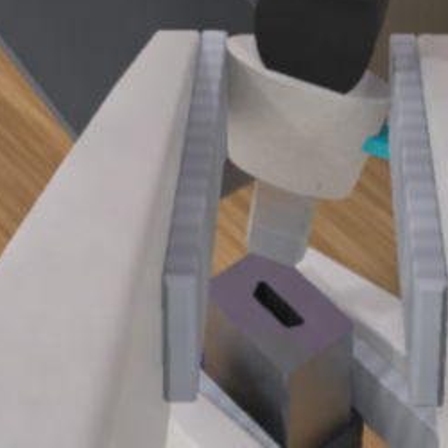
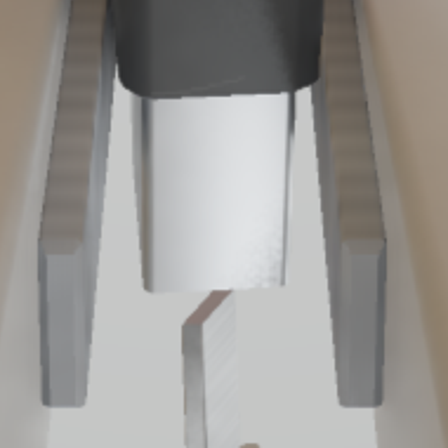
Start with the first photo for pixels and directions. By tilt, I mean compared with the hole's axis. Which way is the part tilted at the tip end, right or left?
Left

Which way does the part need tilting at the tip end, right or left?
Right

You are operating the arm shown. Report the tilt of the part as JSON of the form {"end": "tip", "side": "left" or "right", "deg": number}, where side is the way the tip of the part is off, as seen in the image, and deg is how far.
{"end": "tip", "side": "left", "deg": 6}

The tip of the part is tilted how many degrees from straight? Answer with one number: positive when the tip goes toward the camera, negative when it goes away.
-10°

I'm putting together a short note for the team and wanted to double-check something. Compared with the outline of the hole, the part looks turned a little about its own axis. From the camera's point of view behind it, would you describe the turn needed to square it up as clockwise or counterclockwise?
Clockwise

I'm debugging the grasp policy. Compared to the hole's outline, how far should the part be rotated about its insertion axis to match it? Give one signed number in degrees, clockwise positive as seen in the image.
32°

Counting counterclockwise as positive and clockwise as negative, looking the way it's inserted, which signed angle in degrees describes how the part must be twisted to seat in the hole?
-32°
